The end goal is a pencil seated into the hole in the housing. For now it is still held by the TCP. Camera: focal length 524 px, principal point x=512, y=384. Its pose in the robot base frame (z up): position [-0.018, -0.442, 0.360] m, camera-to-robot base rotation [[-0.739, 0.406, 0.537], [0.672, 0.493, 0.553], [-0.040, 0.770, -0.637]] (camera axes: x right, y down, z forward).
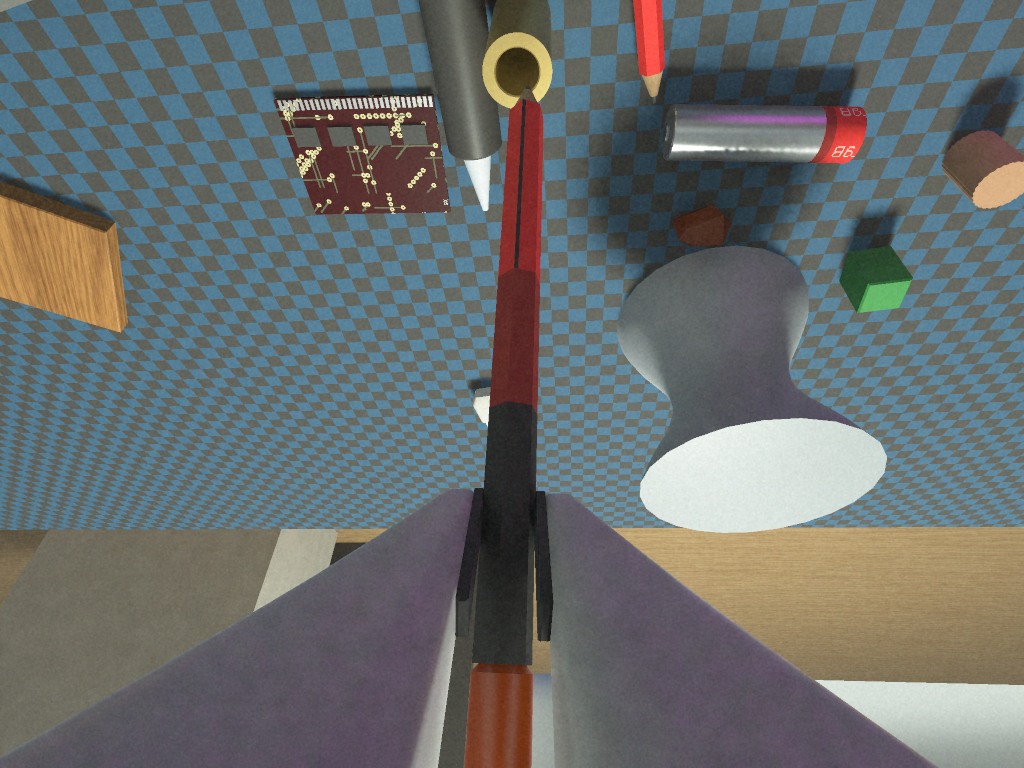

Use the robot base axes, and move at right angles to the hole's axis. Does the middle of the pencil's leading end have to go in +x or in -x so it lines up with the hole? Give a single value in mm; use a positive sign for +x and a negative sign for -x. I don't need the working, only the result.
4.5
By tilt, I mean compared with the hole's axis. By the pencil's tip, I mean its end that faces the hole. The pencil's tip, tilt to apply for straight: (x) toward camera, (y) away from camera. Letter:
y
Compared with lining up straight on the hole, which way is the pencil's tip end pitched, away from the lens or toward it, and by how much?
Toward the lens, 12°
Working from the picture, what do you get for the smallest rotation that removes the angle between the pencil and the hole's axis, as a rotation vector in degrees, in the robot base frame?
[9, -8, 0]
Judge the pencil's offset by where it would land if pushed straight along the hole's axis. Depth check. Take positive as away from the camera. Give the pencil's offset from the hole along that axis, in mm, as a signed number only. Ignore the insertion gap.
-3.3
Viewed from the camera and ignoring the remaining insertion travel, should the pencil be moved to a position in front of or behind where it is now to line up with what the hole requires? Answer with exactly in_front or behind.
behind
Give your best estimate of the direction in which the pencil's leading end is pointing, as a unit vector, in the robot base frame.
[-0.14, -0.15, -0.98]
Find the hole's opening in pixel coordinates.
x=517, y=72
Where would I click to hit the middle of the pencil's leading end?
x=527, y=87
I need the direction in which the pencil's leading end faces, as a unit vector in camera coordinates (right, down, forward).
[0.04, -0.89, 0.46]
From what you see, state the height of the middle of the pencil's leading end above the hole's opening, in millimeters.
17.6 mm
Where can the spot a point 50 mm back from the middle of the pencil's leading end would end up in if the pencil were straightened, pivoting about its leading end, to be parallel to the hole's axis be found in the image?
x=522, y=196
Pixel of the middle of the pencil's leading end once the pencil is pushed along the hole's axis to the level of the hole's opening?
x=529, y=60
